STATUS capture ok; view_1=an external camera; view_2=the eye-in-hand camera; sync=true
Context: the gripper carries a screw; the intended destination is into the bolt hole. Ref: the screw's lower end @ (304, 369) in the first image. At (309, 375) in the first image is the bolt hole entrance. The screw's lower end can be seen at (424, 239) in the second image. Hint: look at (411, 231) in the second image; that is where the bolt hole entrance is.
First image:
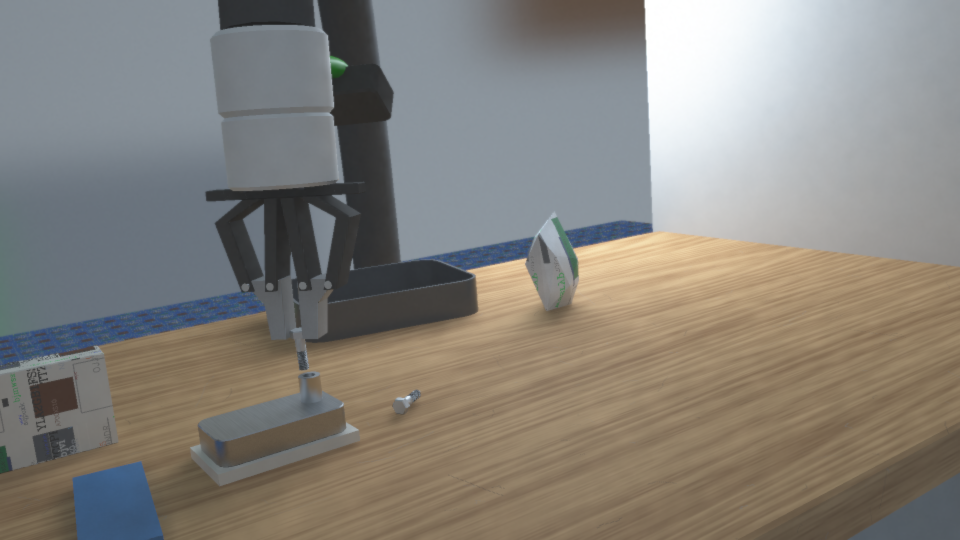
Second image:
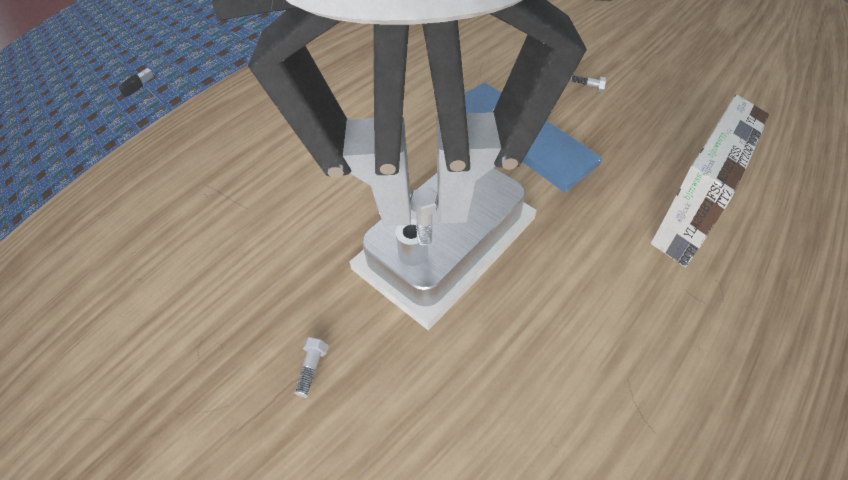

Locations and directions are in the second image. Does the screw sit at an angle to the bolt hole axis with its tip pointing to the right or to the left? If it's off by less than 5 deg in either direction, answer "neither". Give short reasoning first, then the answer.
Tip at (424, 239)
20 mm back along its center line: (424, 204)
If it were straight, that would be at (422, 205)
The difference has a component of 1.5 px to the right
At about 2.86 px/mm, that's 1.5 / 2.86 = 0.5 mm
Its rear end leans asin(0.5 / 20) = 1° that way, so its tip points to the left
Answer: neither
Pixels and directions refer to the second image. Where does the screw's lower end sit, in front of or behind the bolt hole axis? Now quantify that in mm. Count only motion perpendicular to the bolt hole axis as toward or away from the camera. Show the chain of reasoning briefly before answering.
The second image: tip at (424, 239), bolt hole at (411, 231)
The first image: tip at (304, 369), bolt hole at (309, 375)
Let g be the gap along the axis, d the offset away from the second image's camera, and s the offset to the right in the second image
s ≈ 4.9 mm
In the second image it looks -3.5 mm out along the axis: 0.61 g + 0.79 d - 0.02 s = -3.5
In the first image it looks 3.9 mm out along the axis: 0.95 g - 0.28 d + 0.11 s = 3.9
Solving: g = 1.8 mm, d = -5.7 mm
Answer: 5.7 mm in front
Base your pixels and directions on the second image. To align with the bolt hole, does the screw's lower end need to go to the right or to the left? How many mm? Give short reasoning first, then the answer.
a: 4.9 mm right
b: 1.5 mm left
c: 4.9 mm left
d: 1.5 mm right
Tip at (424, 239), bolt hole at (411, 231)
Gap along the axis ≈ 1.8 mm
Pushed straight in, it lands at (424, 242)
Its miss has a component of 12.6 px to the right
Scale that way ≈ 2.57 px/mm
Offset = 12.6 / 2.57 = 4.9 mm
Answer: c
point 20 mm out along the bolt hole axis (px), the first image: (305, 342)
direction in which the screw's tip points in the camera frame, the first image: [0.10, 0.97, 0.20]
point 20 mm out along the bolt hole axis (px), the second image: (408, 197)
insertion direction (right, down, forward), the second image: [0.03, 0.60, 0.80]
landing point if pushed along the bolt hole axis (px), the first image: (304, 372)
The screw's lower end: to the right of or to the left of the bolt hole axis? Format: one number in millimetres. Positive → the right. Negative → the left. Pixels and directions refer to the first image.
-2.3
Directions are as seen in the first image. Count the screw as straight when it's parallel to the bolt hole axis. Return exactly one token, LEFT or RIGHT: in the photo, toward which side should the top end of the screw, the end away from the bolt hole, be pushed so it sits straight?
RIGHT
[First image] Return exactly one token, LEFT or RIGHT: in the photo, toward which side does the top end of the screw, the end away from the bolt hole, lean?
LEFT
